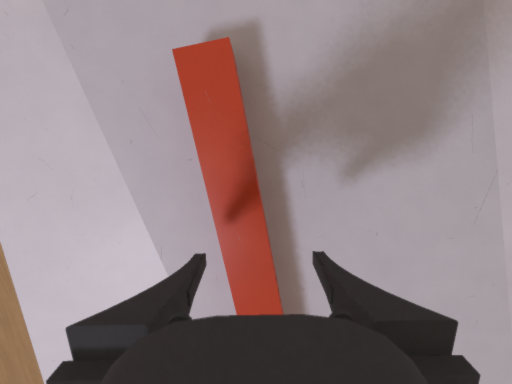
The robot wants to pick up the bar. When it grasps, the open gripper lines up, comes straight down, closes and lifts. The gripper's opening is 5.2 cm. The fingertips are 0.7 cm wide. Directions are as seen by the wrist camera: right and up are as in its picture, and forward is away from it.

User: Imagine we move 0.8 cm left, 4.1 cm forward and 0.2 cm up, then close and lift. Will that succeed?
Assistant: Yes.

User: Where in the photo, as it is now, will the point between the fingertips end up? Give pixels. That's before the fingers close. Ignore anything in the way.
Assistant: [246, 237]

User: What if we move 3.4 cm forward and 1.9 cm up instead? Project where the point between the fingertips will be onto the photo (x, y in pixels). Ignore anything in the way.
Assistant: [258, 213]

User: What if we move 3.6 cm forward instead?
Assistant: [258, 242]

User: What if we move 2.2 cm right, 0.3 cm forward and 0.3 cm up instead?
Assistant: [303, 250]
